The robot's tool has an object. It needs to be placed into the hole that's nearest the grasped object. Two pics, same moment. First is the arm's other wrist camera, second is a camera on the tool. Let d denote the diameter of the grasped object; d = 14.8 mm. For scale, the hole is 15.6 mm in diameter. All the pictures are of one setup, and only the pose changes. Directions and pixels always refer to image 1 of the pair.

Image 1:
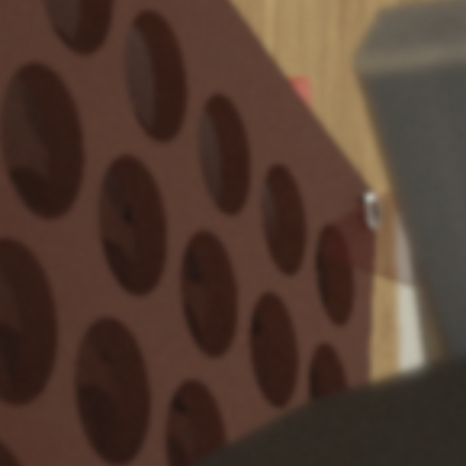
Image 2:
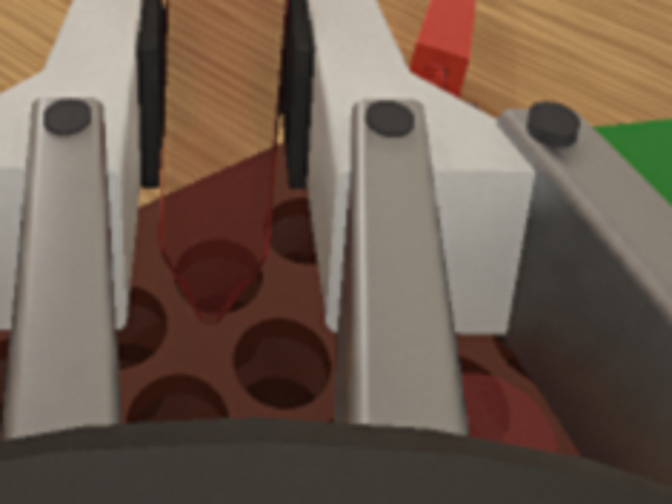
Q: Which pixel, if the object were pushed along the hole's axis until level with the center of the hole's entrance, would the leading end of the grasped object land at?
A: (150, 258)

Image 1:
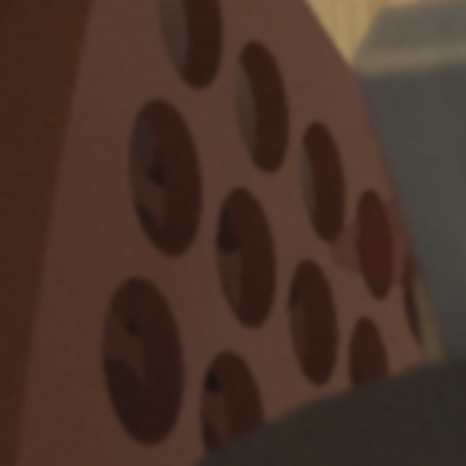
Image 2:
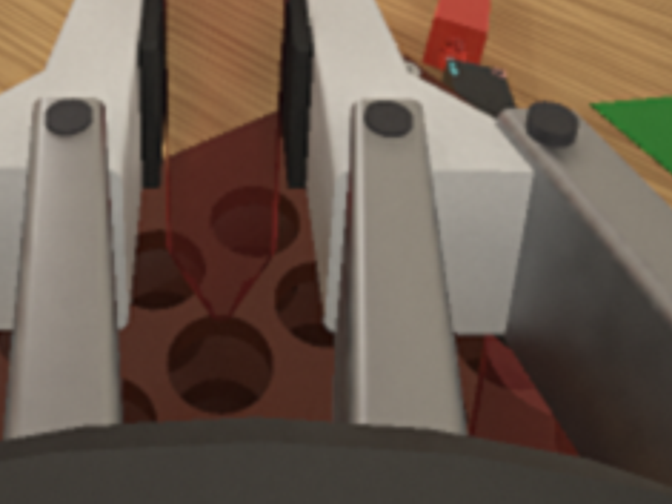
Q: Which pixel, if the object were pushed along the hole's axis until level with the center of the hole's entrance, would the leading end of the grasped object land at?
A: (247, 257)

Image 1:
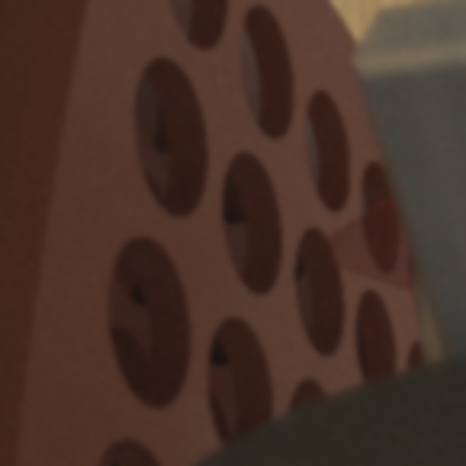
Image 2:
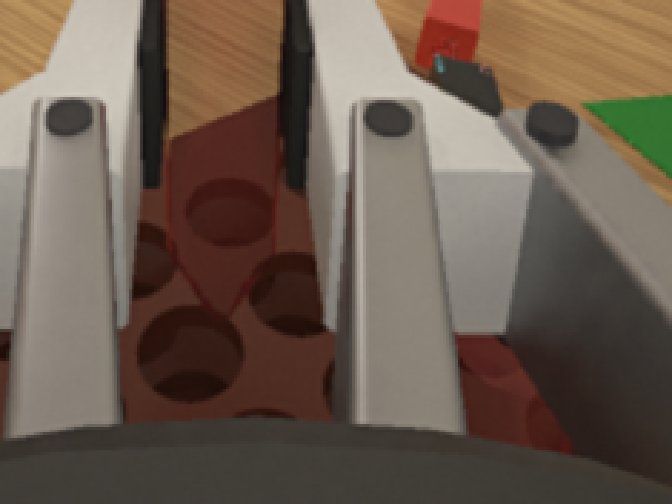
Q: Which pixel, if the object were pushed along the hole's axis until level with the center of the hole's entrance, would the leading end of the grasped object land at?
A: (266, 257)

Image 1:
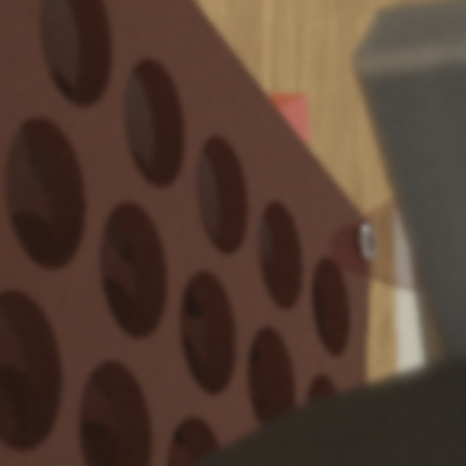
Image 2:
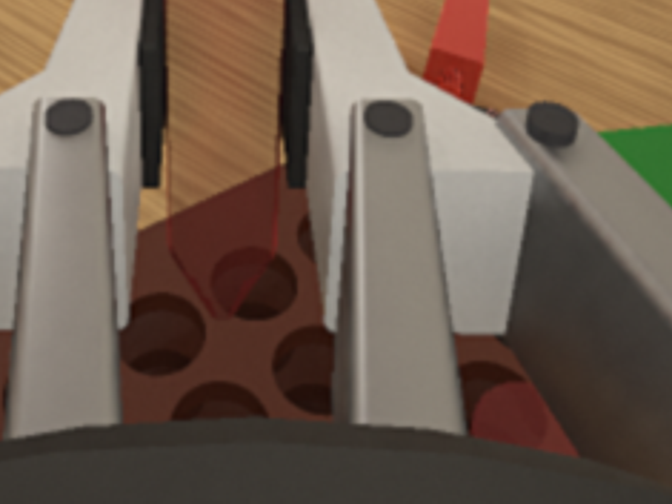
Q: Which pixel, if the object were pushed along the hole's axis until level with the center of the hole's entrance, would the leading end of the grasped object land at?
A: (135, 268)
